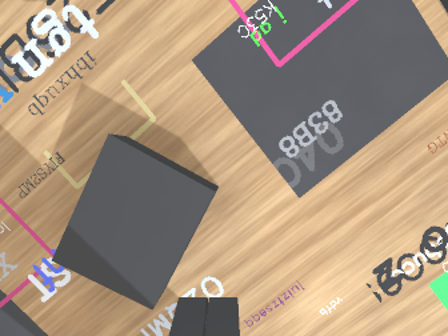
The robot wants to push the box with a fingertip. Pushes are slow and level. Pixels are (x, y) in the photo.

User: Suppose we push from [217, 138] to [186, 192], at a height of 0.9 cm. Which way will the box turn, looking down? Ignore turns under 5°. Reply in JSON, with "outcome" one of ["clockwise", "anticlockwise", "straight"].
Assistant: {"outcome": "clockwise"}
